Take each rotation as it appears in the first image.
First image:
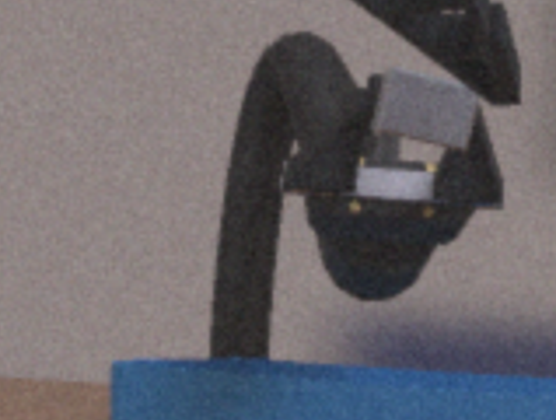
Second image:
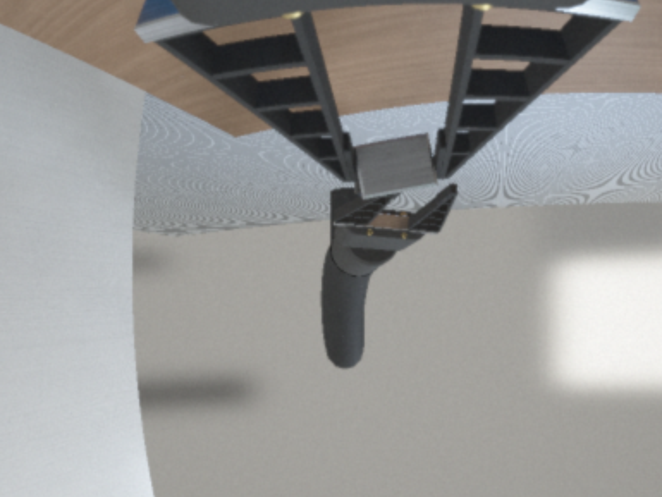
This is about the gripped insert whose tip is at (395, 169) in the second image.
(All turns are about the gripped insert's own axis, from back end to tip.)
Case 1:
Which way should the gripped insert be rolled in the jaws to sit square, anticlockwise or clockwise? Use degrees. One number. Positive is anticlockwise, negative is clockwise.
+8
